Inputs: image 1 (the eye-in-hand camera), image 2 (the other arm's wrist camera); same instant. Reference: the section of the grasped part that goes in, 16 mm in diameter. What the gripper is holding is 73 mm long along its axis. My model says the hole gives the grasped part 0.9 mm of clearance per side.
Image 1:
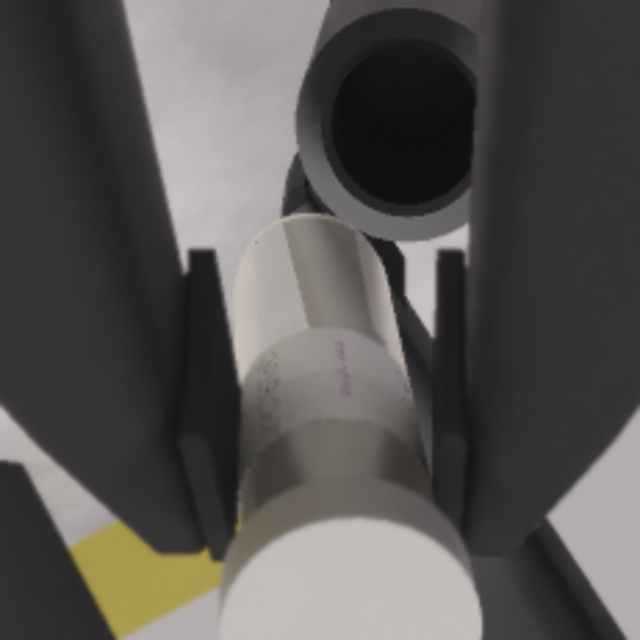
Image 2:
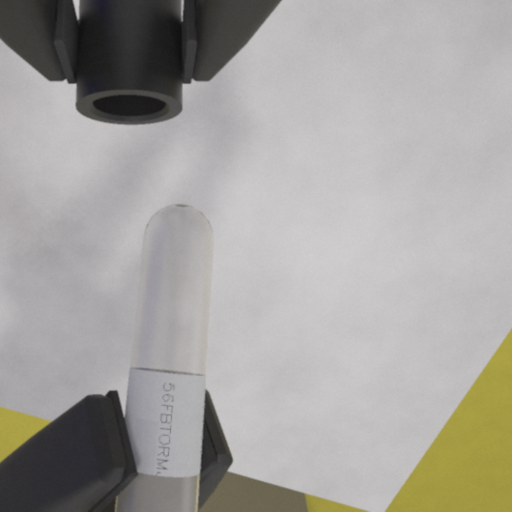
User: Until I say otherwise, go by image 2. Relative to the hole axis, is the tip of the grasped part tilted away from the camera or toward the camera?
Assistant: Away
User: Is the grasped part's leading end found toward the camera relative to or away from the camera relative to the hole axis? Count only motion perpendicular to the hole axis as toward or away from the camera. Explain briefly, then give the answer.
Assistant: Image 2: tip at (181, 205), hole at (129, 108)
Image 1: tip at (308, 267), hole at (406, 130)
Let g be the gap along the axis, d the offset away from image 2's camera, and s the offset to the right in image 2
s ≈ 12.3 mm
In image 2 it looks 21.9 mm out along the axis: 0.95 g + 0.33 d - 0.02 s = 21.9
In image 1 it looks 14.9 mm out along the axis: 0.26 g - 0.75 d + 0.61 s = 14.9
Solving: g = 23.9 mm, d = -1.6 mm
=> Toward
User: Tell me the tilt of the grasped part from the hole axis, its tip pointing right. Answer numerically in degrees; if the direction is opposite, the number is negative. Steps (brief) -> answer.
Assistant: Tip at (181, 205)
50 mm back along its center line: (161, 444)
If it were straight, that would be at (184, 441)
The difference has a component of 23.4 px left
At about 4.86 px/mm, that's 23.4 / 4.86 = 4.8 mm
Its back end leans asin(4.8 / 50) = 6° that way, so its tip points right
=> +6
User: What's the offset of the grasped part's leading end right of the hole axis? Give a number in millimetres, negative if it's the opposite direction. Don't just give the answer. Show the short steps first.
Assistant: Tip at (181, 205), hole at (129, 108)
Gap along the axis ≈ 23.9 mm
Pushed straight in, it lands at (180, 106)
Its miss has a component of 51.1 px right
Scale that way ≈ 4.14 px/mm
Offset = 51.1 / 4.14 = 12.3 mm
=> +12.3
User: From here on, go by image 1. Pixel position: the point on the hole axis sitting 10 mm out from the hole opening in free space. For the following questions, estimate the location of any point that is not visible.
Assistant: (402, 155)
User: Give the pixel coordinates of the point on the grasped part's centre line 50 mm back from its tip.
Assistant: (334, 486)
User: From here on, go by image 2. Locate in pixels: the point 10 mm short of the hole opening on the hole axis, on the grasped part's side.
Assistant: (128, 148)
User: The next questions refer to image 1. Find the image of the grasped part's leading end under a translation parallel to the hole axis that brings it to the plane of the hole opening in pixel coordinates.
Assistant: (325, 197)
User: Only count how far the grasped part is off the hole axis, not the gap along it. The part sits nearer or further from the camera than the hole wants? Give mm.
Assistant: Further, 9.6 mm.
